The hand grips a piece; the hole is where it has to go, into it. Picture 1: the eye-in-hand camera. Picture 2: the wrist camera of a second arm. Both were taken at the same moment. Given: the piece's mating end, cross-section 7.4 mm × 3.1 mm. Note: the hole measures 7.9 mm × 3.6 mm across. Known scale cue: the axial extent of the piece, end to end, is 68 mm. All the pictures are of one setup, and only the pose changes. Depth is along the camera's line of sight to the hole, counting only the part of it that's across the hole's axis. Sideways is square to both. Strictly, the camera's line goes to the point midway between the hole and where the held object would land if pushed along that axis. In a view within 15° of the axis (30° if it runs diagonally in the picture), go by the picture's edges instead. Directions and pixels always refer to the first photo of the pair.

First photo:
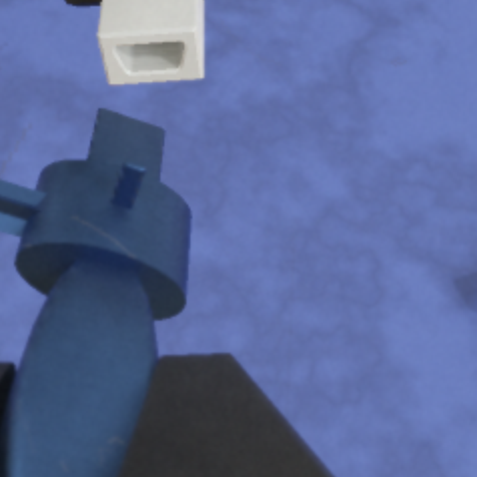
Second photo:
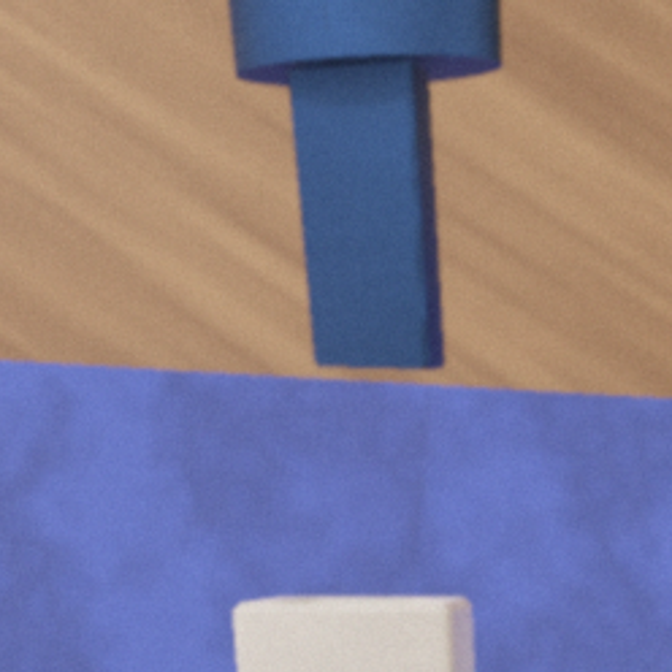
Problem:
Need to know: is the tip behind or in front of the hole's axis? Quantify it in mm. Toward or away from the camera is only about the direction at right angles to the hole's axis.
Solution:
Behind, 1.1 mm
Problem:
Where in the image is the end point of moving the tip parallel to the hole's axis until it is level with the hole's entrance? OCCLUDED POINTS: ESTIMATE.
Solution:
[134, 64]

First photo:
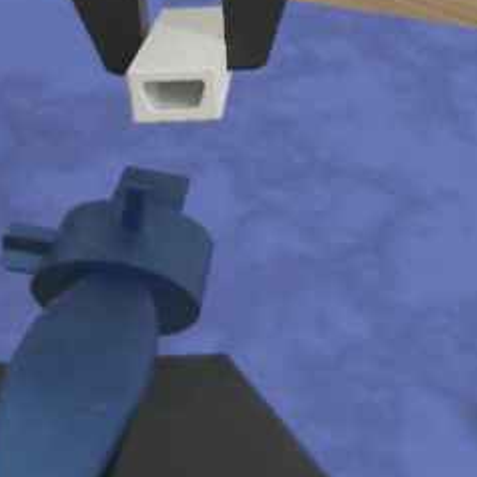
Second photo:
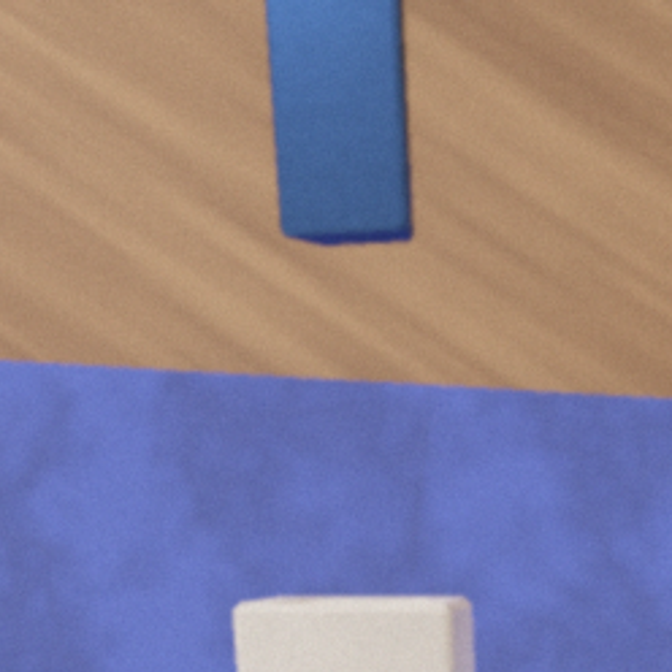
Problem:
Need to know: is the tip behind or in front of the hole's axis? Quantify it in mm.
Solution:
Behind, 3.6 mm
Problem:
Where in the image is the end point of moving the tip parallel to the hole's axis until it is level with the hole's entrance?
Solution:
[177, 126]
